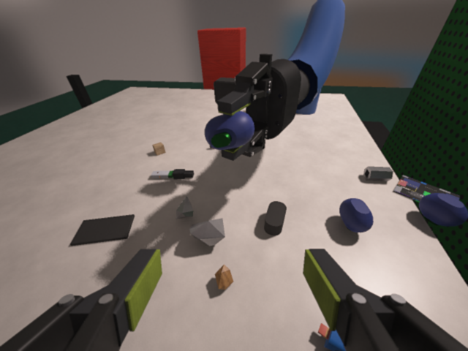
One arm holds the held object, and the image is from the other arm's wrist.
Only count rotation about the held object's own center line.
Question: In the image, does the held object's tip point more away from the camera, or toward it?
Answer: toward

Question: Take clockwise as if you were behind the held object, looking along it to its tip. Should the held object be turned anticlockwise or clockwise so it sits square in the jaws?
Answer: anticlockwise
